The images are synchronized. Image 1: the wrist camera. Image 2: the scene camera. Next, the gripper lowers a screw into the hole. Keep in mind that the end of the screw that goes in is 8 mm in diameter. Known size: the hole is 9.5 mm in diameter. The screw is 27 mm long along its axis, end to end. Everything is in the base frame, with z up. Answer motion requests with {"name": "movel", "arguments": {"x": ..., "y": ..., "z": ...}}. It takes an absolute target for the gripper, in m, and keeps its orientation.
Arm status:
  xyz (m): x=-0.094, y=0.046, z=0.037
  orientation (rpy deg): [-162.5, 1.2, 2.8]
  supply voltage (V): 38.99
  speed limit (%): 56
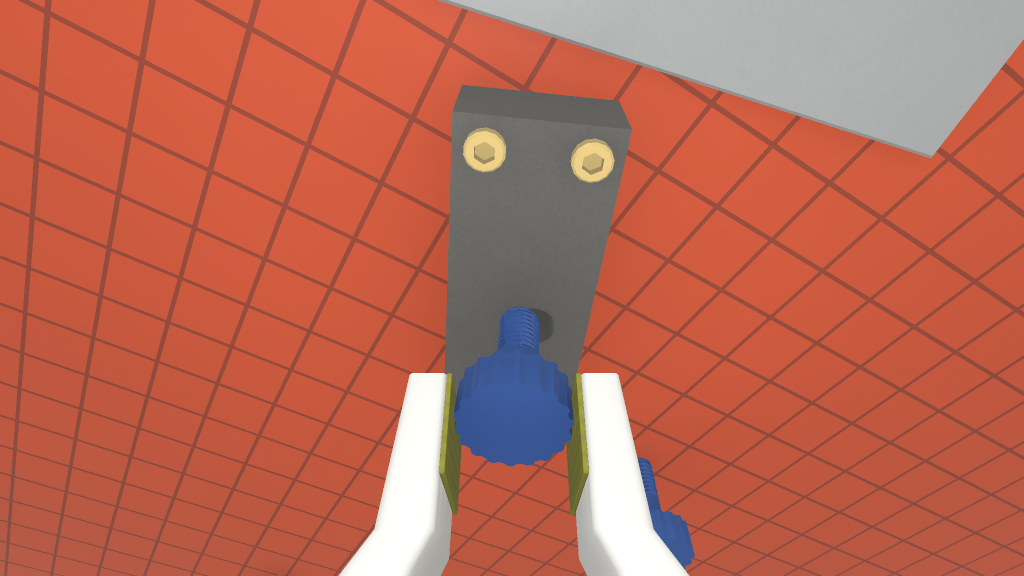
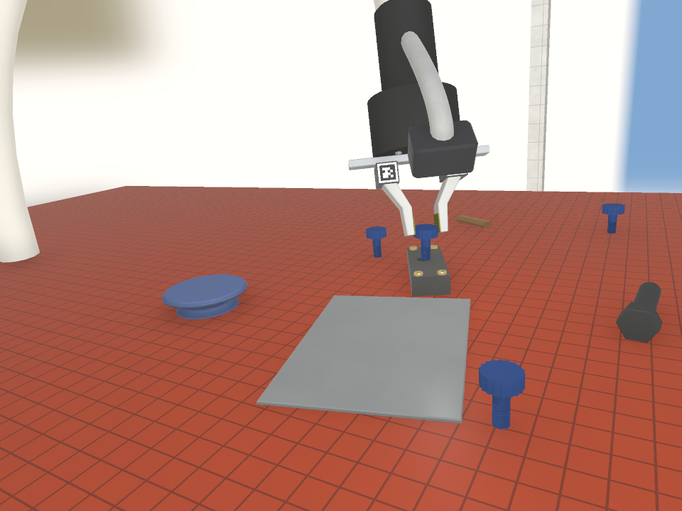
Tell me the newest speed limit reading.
56%
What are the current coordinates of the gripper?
x=-0.094, y=0.046, z=0.037
